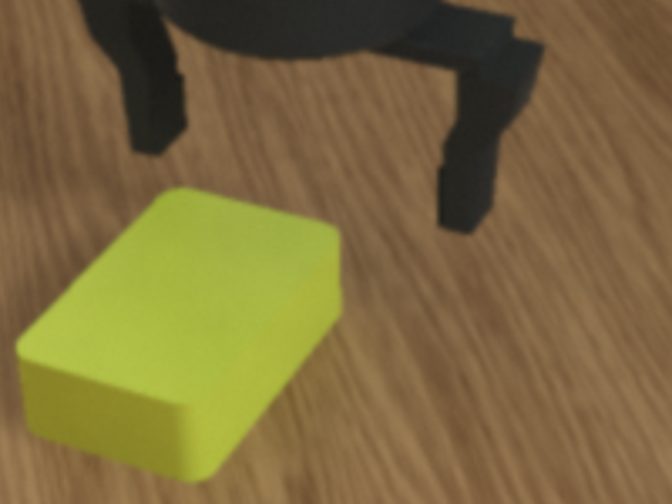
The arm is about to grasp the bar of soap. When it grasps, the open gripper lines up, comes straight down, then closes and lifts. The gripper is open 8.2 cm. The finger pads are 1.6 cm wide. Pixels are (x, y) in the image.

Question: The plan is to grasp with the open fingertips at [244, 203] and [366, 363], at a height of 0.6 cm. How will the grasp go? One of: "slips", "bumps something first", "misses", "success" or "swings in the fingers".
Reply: slips
